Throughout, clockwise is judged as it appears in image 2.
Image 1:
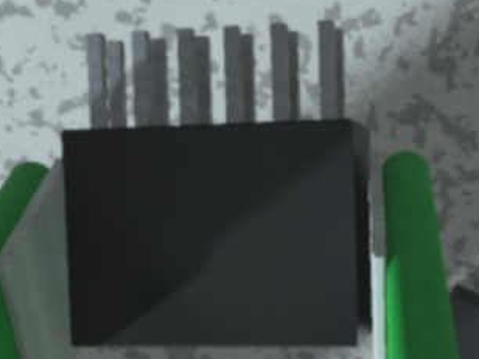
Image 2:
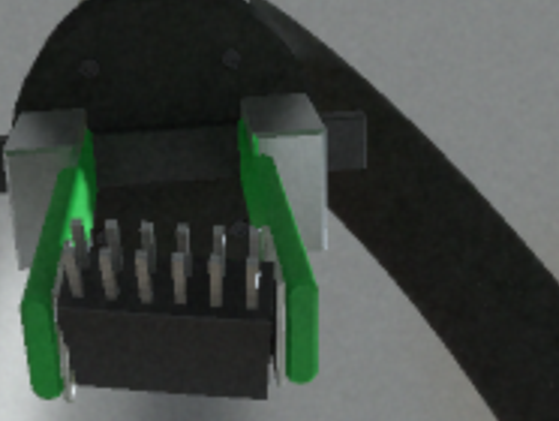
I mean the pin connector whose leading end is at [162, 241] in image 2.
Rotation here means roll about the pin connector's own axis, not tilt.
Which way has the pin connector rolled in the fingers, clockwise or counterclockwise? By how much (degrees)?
clockwise, 9°
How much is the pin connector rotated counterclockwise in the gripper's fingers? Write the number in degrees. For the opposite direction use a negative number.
-9
